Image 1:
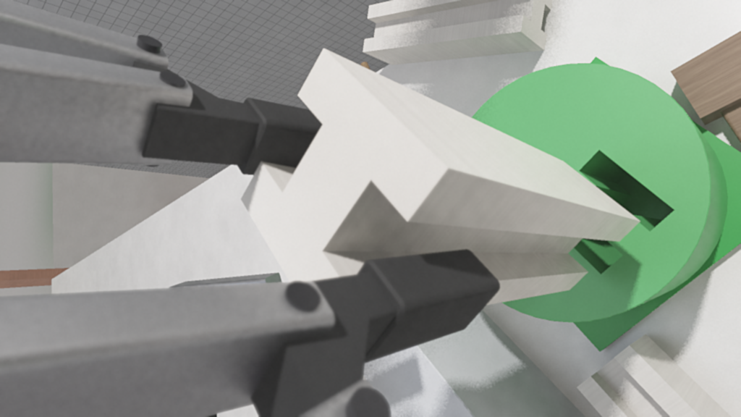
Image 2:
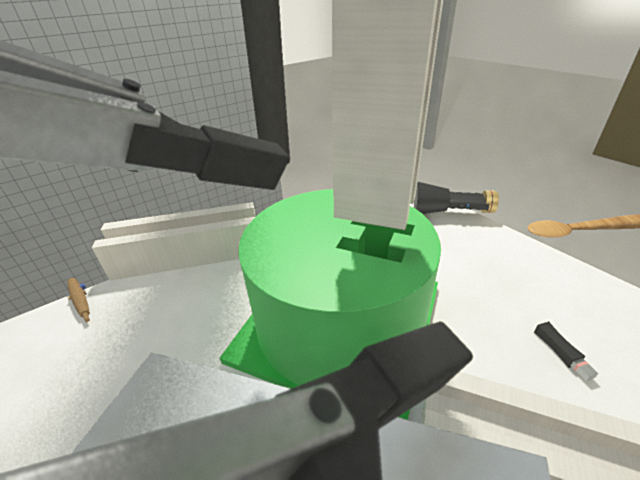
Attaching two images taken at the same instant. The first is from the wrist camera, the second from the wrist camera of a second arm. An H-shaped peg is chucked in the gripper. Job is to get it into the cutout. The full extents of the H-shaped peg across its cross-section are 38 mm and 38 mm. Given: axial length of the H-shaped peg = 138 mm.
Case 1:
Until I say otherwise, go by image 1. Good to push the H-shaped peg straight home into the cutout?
Not yet. Twist the H-shaped peg 3° clockwise, as seen from its back end. Shift the H-shaped peg 0.7 cm up in the image and 0.5 cm towards the camera. Then slide it straight in.
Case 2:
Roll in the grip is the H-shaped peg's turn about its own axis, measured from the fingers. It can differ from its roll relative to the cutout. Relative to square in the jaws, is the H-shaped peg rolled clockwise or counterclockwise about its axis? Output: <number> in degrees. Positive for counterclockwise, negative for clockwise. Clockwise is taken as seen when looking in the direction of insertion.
0
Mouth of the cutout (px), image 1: (600, 211)
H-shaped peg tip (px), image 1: (566, 224)
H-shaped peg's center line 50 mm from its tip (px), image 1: (517, 217)
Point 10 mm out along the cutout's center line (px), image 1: (593, 210)
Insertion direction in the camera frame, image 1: [0.67, 0.05, 0.74]
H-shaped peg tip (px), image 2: (376, 206)
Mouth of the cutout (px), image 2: (376, 236)
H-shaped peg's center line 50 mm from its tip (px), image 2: (382, 115)
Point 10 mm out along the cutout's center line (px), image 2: (377, 222)
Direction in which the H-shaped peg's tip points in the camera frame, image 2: [0.03, 0.82, 0.57]
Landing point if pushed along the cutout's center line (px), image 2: (373, 244)
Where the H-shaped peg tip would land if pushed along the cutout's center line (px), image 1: (587, 226)
